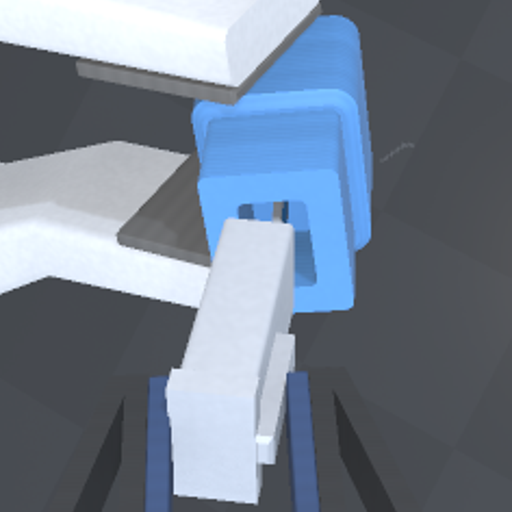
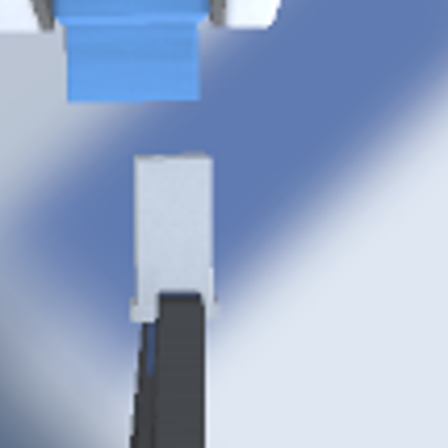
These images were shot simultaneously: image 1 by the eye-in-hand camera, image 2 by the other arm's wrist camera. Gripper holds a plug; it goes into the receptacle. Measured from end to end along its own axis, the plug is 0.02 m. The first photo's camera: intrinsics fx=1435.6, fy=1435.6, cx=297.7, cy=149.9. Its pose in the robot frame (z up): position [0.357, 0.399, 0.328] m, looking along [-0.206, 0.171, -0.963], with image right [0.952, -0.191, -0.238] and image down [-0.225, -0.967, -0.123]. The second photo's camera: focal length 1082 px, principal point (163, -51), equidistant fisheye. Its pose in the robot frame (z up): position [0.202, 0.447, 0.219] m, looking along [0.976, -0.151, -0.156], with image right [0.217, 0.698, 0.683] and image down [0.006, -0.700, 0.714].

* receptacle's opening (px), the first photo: (277, 245)
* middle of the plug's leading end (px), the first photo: (260, 262)
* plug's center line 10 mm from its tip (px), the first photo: (238, 349)
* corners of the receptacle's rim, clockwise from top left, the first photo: (236, 204), (305, 199), (318, 285), (251, 289)
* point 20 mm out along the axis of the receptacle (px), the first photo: (263, 414)
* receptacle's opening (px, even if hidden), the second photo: (135, 95)
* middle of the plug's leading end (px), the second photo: (171, 155)
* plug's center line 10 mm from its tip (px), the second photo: (172, 237)
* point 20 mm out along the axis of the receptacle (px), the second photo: (139, 255)
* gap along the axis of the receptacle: 7.4 mm
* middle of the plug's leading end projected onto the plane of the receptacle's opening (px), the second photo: (170, 95)
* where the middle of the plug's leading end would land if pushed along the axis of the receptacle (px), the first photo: (266, 206)
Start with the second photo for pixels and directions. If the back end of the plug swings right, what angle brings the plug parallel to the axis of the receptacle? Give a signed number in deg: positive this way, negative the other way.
1
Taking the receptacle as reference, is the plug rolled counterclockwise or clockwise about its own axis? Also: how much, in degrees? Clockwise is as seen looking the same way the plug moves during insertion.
clockwise, 7 deg
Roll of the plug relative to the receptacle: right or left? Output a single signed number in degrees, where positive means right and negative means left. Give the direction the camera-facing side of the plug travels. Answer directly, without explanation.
7
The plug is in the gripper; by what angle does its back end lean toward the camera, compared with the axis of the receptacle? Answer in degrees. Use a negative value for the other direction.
6
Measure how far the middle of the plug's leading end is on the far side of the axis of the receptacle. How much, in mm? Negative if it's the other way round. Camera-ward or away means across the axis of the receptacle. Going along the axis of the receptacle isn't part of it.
-0.6
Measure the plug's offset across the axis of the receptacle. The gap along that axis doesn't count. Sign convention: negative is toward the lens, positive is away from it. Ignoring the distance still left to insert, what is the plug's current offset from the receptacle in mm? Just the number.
-0.6
